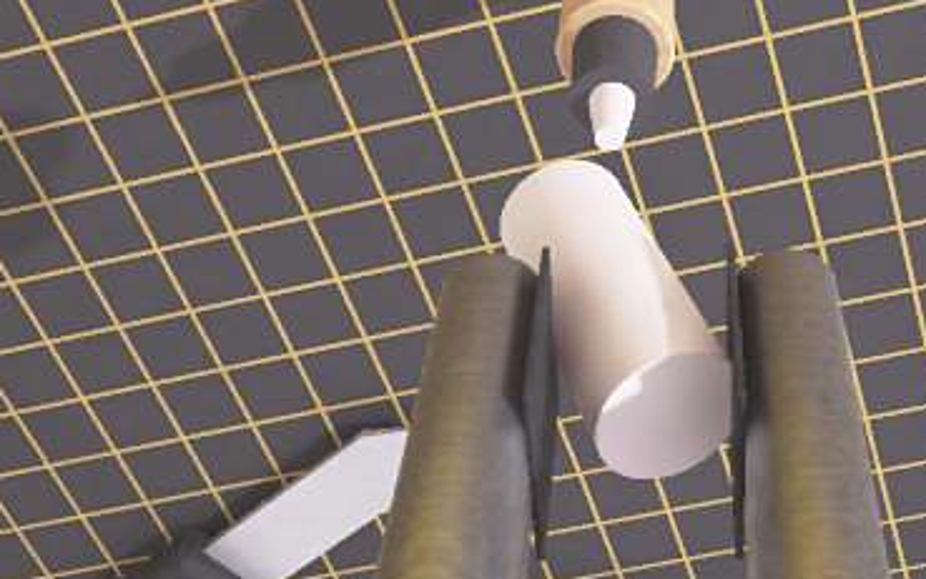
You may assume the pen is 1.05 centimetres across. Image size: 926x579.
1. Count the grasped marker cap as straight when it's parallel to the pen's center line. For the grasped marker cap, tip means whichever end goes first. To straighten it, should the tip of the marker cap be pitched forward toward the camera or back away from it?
The tip should be pitched forward toward the camera.
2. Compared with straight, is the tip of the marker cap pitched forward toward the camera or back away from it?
The tip is pitched back away from the camera.
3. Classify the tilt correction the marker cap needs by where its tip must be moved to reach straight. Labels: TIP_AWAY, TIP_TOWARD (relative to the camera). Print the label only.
TIP_TOWARD
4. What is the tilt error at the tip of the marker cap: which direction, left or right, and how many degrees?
Left, 21°
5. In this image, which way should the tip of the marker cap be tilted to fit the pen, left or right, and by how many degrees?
Right, 21 degrees
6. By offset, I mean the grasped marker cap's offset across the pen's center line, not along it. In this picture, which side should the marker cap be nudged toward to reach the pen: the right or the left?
It should be nudged toward the right.
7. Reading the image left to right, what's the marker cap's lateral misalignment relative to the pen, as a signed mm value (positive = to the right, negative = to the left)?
-4 mm
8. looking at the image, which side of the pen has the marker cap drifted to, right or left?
left
